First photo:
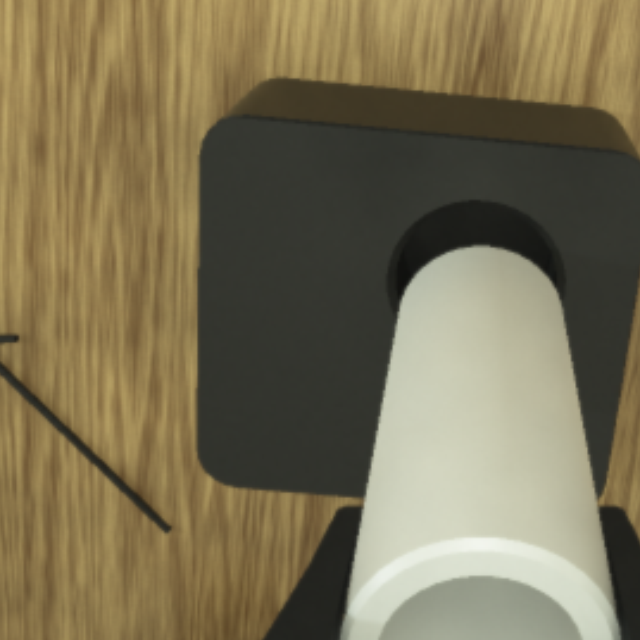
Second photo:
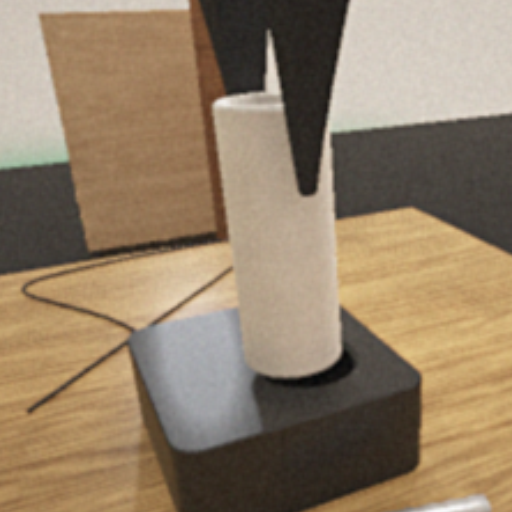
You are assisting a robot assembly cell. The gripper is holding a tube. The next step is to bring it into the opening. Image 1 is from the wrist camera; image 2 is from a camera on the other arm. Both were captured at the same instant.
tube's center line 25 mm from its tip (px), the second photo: (288, 295)
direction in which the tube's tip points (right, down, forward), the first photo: [0.00, -0.31, 0.95]
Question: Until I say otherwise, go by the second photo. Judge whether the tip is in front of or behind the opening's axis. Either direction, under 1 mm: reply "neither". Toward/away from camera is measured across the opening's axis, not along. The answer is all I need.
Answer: in front
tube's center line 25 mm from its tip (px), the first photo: (480, 378)
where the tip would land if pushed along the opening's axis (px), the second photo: (294, 366)
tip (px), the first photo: (480, 322)
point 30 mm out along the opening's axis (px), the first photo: (475, 344)
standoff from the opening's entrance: 6.6 mm
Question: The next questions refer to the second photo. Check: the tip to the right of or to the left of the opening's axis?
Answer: left
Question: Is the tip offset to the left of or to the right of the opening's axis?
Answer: left
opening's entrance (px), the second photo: (307, 360)
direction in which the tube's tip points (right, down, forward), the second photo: [0.04, 0.90, 0.44]
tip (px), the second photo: (293, 351)
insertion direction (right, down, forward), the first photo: [0.00, -0.30, 0.96]
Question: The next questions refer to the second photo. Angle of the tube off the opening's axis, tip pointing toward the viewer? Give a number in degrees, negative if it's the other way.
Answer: 0
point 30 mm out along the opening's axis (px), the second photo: (302, 293)
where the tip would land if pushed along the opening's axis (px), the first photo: (480, 309)
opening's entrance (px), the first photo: (476, 284)
